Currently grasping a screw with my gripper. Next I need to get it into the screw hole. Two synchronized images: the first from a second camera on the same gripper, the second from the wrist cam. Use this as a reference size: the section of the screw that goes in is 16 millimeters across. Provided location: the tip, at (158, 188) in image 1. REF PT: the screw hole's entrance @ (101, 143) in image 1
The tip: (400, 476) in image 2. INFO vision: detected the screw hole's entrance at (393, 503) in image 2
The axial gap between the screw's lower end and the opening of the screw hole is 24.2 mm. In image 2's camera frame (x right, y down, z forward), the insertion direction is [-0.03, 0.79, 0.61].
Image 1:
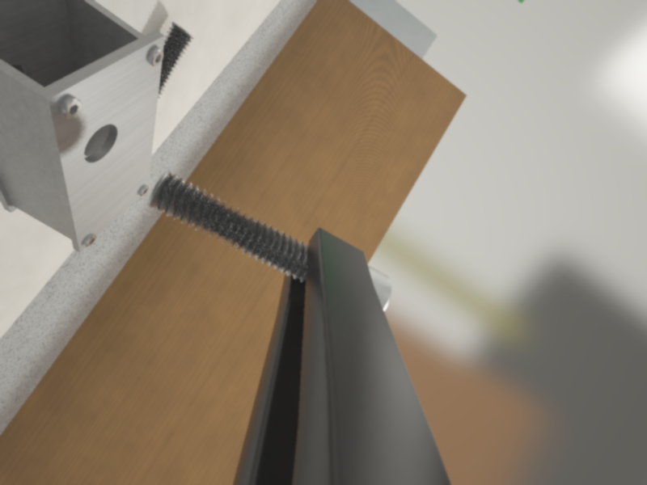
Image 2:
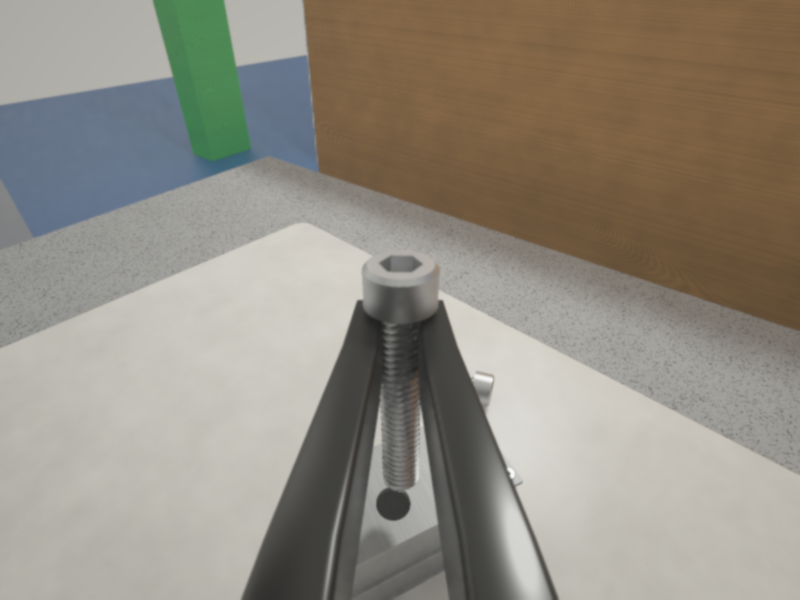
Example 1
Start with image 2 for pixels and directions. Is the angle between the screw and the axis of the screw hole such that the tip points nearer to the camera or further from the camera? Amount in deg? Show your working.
Tip at (400, 476)
50 mm back along its center line: (400, 388)
If it were straight, that would be at (404, 401)
The difference has a component of 14.3 px further from the camera
At about 2.14 px/mm, that's 14.3 / 2.14 = 6.7 mm
Its rear end leans asin(6.7 / 50) = 8° that way, so its tip points nearer to the camera
=> nearer, 8°
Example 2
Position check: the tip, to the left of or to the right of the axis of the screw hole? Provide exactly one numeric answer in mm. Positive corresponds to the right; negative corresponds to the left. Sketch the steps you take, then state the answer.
Tip at (400, 476), screw hole at (393, 503)
Gap along the axis ≈ 24.2 mm
Pushed straight in, it lands at (399, 504)
Its miss has a component of 5.8 px to the right
Scale that way ≈ 2.14 px/mm
Offset = 5.8 / 2.14 = 2.7 mm
=> 2.7
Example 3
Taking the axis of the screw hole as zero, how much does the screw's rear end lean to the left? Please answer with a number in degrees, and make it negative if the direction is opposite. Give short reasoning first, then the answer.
Tip at (400, 476)
50 mm back along its center line: (400, 388)
If it were straight, that would be at (404, 401)
The difference has a component of 4.3 px to the left
At about 2.72 px/mm, that's 4.3 / 2.72 = 1.6 mm
Its rear end leans asin(1.6 / 50) = 2° that way, so its tip points to the right
=> 2
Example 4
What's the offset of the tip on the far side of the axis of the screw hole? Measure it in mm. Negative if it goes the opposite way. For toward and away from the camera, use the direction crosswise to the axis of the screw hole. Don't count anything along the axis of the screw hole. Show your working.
Image 2: tip at (400, 476), screw hole at (393, 503)
Image 1: tip at (158, 188), screw hole at (101, 143)
Let g be the gap along the axis, d the offset away from image 2's camera, and s the offset to the right in image 2
s ≈ 2.7 mm
In image 2 it looks 10.5 mm out along the axis: 0.45 g + 0.89 d - 0.01 s = 10.5
In image 1 it looks 22.3 mm out along the axis: 0.91 g + 0.37 d + 0.21 s = 22.3
Solving: g = 24.0 mm, d = -0.3 mm
=> -0.3
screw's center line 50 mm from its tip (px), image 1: (275, 248)
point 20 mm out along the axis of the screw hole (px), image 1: (151, 175)
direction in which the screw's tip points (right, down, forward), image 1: [-0.85, -0.46, -0.27]
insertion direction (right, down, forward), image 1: [-0.82, -0.54, -0.16]
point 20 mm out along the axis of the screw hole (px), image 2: (394, 480)
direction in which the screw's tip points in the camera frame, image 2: [0.00, 0.87, 0.50]
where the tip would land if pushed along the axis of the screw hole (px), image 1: (98, 150)
